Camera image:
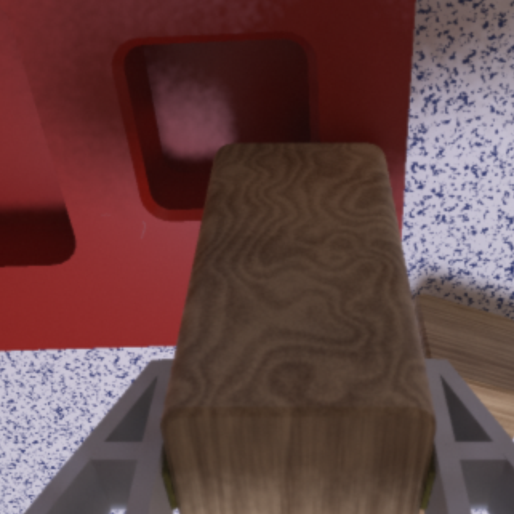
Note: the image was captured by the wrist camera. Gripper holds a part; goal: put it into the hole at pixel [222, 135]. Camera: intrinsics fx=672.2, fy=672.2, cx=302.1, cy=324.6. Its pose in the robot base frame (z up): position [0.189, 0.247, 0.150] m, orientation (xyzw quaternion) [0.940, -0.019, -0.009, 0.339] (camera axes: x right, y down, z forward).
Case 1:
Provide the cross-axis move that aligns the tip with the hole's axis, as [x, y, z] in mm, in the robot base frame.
[-15.8, 19.1, 0.0]

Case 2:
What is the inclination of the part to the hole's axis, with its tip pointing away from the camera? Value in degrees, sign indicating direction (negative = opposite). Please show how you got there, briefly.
If it were straight, the part would be seen about 30° from end-on
It's seen about 32° from end-on
Its back end leans 32 - 30 = 2° away from the camera, so its tip points toward the camera
Final answer: -2

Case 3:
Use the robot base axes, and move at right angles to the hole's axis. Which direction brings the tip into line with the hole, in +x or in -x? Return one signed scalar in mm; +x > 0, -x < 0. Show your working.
Move right ≈ -18.9 mm, along [0.98, -0.18, 0.00]
Move away from the camera ≈ -16.1 mm, along [-0.18, -0.98, 0.00]
x: -18.9 × 0.98 + -16.1 × -0.18 = -15.6 mm
Final answer: -15.6

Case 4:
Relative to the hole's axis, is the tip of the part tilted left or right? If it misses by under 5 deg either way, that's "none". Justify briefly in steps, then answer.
Tip at (300, 215)
50 mm back along its center line: (299, 371)
If it were straight, that would be at (297, 364)
The difference has a component of 2.8 px right
At about 5.73 px/mm, that's 2.8 / 5.73 = 0.5 mm
Its back end leans asin(0.5 / 50) = 1° that way, so its tip points left
Final answer: none

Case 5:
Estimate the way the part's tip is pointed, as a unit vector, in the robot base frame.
[0.00, 0.03, -1.00]

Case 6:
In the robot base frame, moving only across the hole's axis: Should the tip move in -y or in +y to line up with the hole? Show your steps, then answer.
Move right ≈ -18.9 mm, along [0.98, -0.18, 0.00]
Move away from the camera ≈ -16.1 mm, along [-0.18, -0.98, 0.00]
y: -18.9 × -0.18 + -16.1 × -0.98 = 19.2 mm
Final answer: +y

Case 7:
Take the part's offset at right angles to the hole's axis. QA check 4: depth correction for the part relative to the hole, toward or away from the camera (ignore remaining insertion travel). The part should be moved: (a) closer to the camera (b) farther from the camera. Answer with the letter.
a

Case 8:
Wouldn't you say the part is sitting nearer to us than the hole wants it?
No

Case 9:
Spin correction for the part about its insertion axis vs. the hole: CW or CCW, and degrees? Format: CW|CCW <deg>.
CCW 2
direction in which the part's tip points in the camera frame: [0.00, -0.66, 0.75]
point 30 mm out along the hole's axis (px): (207, 205)
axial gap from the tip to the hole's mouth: 2.2 mm
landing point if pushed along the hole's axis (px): (300, 210)
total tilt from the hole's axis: 2 deg
